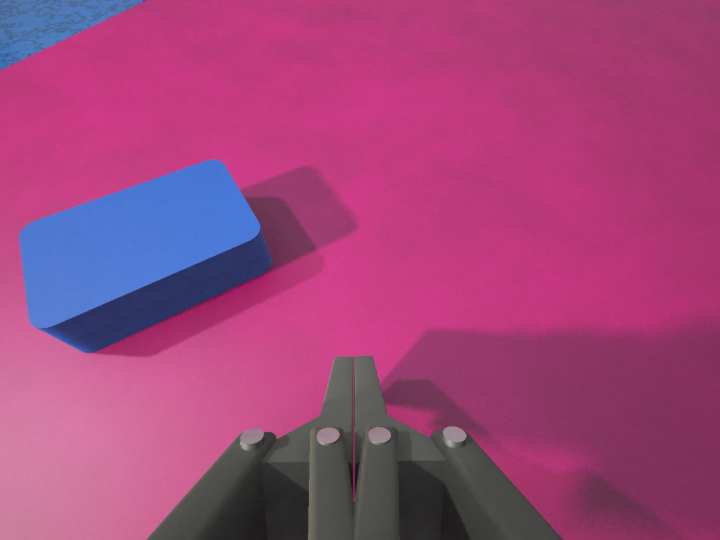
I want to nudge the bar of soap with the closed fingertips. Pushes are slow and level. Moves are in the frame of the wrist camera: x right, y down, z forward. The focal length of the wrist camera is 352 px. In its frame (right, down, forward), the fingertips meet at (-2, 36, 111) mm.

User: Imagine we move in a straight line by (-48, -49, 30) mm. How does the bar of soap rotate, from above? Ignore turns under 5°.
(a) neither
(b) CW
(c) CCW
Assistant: c
